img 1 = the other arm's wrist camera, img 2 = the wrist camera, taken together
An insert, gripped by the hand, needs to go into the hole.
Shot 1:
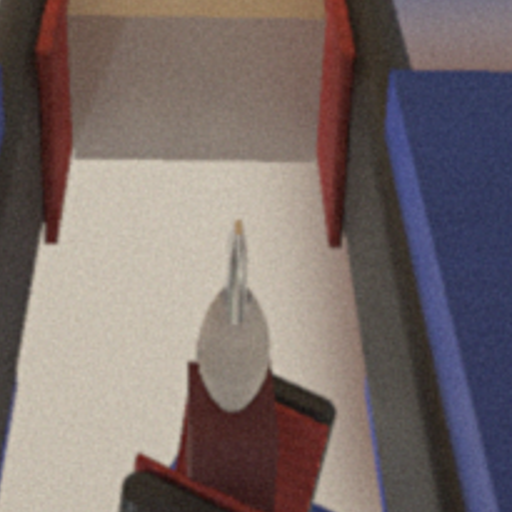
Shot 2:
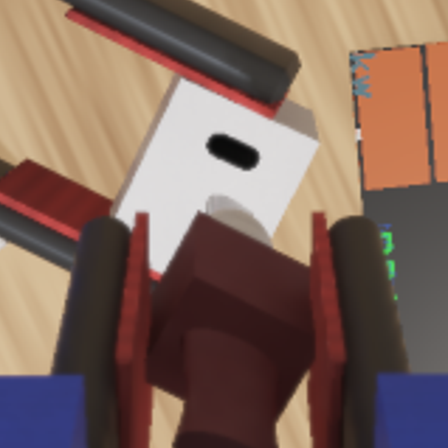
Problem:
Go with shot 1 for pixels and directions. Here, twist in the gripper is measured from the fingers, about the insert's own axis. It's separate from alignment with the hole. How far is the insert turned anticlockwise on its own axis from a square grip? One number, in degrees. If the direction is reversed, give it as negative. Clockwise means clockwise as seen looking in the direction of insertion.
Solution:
-28

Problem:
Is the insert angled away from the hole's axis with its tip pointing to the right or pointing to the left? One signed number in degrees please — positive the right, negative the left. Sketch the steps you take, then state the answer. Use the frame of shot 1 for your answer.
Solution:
Tip at (238, 227)
30 mm back along its center line: (231, 420)
If it were straight, that would be at (231, 420)
The difference has a component of 0.0 px to the right
At about 8.7 px/mm, that's 0.0 / 8.7 = 0.0 mm
Its back end leans asin(0.0 / 30) = 0° that way
=> 0

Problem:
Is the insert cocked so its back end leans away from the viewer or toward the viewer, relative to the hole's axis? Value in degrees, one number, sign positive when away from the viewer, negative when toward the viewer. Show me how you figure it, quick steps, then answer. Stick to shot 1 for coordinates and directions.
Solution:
Tip at (238, 227)
30 mm back along its center line: (231, 420)
If it were straight, that would be at (231, 420)
The difference has a component of 0.0 px away from the viewer
At about 6.97 px/mm, that's 0.0 / 6.97 = 0.0 mm
Its back end leans asin(0.0 / 30) = 0° that way
=> 0

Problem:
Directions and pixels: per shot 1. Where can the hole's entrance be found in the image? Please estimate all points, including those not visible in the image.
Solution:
(255, 101)

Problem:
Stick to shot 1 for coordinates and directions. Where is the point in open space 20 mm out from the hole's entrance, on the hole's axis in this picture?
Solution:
(249, 252)

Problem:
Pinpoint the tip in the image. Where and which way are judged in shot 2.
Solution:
(230, 202)

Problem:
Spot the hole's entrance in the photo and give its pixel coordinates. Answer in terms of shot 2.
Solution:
(233, 151)

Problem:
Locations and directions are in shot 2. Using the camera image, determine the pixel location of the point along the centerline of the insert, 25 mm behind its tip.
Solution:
(230, 280)

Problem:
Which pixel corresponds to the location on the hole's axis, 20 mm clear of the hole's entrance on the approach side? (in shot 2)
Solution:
(233, 200)

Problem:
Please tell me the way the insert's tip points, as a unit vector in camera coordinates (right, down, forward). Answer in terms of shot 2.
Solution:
[0.00, -0.34, 0.94]

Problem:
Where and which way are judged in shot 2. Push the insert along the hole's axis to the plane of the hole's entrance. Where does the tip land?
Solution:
(230, 161)

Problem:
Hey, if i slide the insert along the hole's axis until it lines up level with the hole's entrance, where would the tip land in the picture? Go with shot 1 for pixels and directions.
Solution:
(243, 100)
